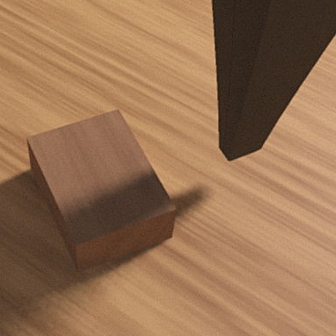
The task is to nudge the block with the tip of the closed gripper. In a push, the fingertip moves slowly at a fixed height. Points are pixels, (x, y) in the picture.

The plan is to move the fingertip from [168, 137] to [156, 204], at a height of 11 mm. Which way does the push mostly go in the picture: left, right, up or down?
down

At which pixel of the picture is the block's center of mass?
[98, 187]

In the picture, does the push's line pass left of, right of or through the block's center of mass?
Right of it

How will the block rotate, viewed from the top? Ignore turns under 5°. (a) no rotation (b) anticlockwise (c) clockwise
c
